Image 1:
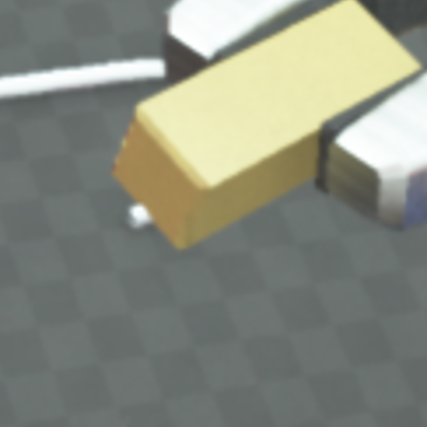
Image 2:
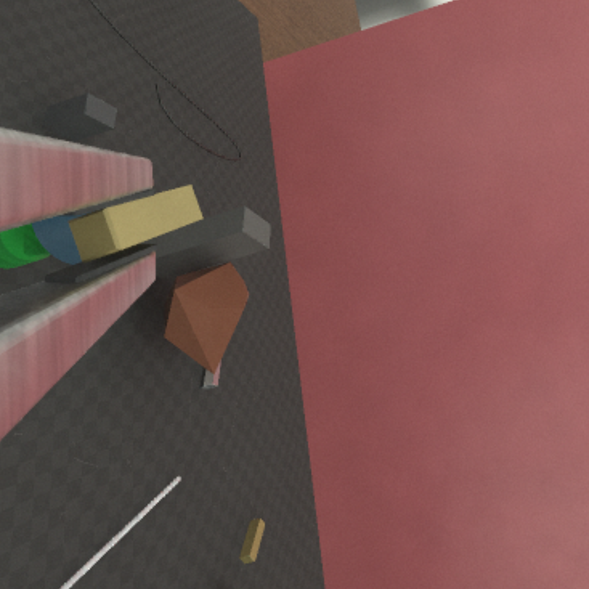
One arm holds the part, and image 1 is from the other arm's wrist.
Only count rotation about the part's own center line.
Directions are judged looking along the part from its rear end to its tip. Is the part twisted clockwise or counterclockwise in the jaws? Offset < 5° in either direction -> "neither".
Counterclockwise
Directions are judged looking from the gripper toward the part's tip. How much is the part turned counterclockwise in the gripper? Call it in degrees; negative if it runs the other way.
19
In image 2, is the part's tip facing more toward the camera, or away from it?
Away
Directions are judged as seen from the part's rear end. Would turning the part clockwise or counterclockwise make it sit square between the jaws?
Clockwise
